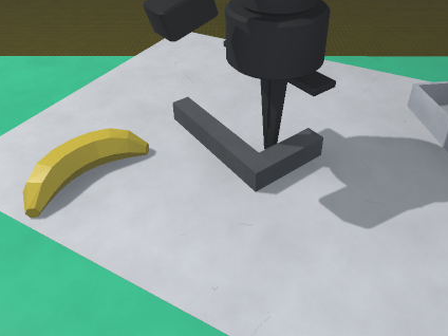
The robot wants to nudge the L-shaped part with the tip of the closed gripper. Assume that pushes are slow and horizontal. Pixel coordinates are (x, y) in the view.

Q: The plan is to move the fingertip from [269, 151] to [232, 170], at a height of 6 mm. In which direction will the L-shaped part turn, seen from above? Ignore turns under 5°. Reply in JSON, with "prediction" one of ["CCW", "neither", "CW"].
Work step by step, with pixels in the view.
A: In the view, it goes mostly left.
The center of mass is at [239, 143].
The push's line passes below the center of mass.
Pushing left, below the center of mass, turns it clockwise.
Answer: {"prediction": "CW"}
